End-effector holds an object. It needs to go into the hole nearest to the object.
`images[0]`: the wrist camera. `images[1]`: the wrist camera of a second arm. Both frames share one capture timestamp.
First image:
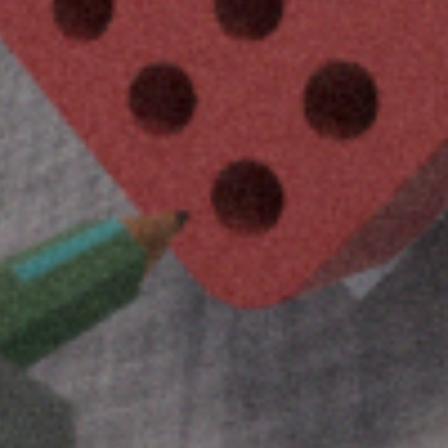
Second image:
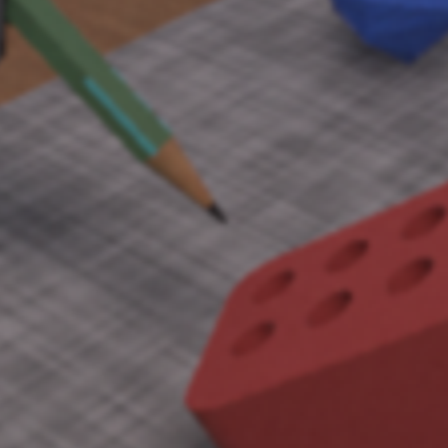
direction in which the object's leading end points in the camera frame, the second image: [0.68, 0.73, 0.05]
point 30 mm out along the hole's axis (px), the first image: (132, 218)
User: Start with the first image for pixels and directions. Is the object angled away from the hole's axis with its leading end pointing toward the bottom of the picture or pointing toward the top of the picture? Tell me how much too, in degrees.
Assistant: up, 9.0 degrees
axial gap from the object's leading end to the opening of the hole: 17.7 mm
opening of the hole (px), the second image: (273, 286)
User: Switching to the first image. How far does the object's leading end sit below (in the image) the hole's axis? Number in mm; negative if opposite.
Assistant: 0.7
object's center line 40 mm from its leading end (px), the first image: (18, 309)
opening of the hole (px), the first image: (247, 198)
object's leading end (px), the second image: (226, 223)
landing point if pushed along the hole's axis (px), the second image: (271, 287)
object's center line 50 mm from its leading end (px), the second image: (63, 47)
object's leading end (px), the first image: (186, 214)
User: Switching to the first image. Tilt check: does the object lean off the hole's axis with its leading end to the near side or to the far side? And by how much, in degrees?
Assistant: far side, 3.3 degrees
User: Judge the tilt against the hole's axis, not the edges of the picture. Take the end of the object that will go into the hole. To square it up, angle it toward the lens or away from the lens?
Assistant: Toward the lens
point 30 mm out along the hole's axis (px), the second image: (195, 177)
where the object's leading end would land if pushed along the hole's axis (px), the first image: (248, 203)
